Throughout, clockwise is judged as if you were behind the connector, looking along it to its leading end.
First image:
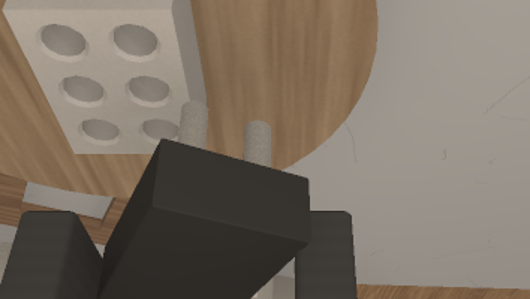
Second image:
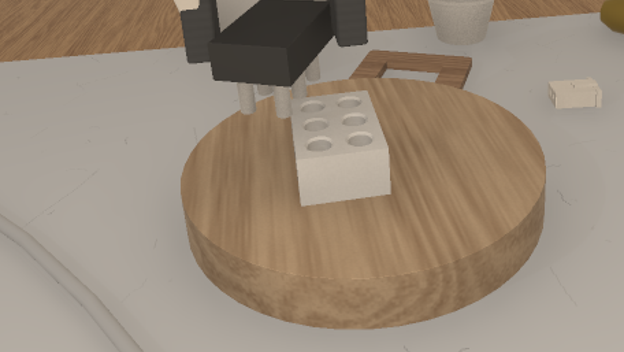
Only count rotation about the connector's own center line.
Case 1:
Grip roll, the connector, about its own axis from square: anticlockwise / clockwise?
Clockwise

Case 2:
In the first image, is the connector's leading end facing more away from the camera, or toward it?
Away

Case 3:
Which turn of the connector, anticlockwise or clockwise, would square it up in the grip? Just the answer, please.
Anticlockwise
